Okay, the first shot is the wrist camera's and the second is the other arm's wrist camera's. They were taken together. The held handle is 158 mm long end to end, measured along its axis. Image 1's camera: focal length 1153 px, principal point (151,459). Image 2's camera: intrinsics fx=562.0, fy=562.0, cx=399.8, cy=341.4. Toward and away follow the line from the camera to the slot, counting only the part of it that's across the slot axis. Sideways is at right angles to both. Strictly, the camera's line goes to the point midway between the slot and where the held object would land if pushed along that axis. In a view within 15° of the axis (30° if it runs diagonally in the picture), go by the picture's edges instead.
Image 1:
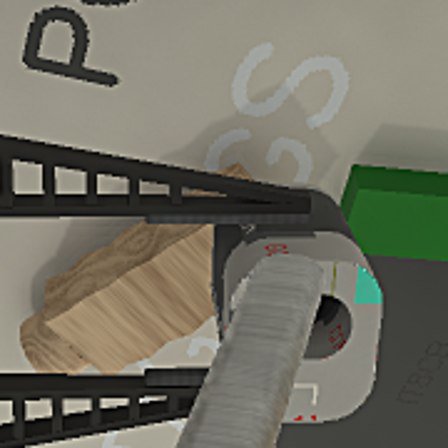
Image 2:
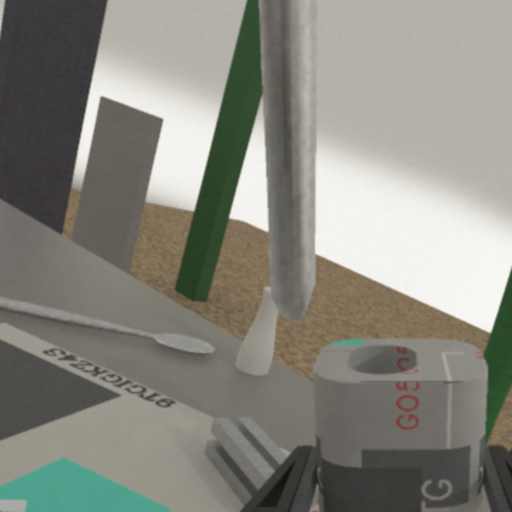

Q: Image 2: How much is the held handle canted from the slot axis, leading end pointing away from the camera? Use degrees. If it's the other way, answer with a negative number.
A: 16

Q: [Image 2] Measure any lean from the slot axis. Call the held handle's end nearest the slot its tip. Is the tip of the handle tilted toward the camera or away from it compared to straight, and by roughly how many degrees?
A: Away from the camera, 16°

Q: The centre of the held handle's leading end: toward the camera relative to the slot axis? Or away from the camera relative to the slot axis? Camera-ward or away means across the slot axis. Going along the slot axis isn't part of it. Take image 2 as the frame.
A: toward

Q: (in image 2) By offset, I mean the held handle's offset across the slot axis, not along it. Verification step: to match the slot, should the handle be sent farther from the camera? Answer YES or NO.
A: YES

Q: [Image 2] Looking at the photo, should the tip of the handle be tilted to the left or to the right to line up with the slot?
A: To the right.

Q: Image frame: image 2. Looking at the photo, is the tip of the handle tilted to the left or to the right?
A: To the left.

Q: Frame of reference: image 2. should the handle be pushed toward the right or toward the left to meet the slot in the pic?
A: toward the right

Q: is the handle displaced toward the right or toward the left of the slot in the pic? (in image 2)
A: toward the left
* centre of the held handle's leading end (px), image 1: (293,265)
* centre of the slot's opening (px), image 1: (301,327)
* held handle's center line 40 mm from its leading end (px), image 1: (242,401)
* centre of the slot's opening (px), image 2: (382,358)
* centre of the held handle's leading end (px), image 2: (294,309)
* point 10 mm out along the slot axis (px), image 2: (382,302)
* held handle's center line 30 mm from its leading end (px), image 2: (291,116)
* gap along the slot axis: 10 mm
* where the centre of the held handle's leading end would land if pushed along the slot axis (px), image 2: (296,364)
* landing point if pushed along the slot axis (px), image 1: (286,244)
